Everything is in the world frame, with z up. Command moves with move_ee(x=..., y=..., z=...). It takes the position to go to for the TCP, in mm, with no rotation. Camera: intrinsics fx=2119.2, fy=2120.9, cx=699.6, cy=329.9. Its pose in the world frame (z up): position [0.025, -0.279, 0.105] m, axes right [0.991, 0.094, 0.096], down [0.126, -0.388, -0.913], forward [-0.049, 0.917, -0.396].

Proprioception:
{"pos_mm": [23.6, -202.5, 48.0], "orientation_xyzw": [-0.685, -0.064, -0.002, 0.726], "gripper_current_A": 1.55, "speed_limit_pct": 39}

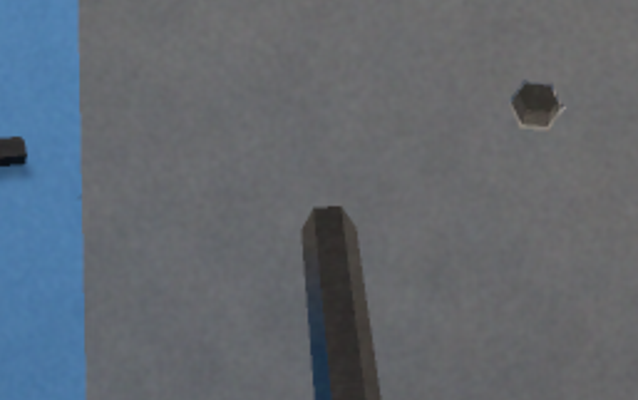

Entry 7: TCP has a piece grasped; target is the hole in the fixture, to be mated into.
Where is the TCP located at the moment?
[23.6, -202.5, 48.0]
